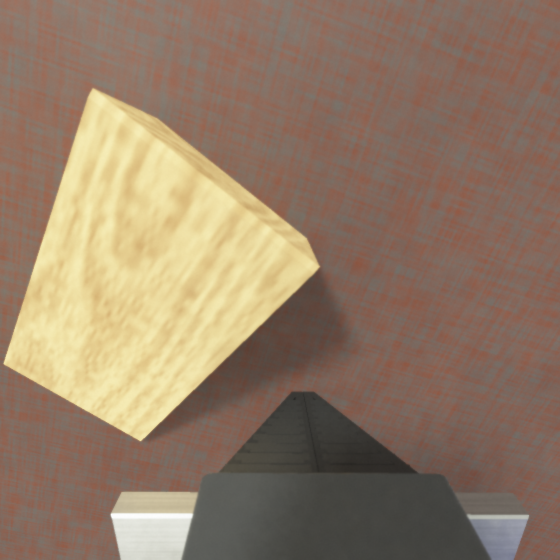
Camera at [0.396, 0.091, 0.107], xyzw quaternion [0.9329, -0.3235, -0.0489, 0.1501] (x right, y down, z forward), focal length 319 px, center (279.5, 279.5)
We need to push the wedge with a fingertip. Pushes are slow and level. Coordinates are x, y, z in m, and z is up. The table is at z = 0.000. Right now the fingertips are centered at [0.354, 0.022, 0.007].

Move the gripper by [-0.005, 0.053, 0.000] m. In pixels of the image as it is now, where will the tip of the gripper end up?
[196, 303]

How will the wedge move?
It slides along with almost no turn.

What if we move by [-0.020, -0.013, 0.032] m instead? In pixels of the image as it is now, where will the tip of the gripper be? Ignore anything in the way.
[284, 534]
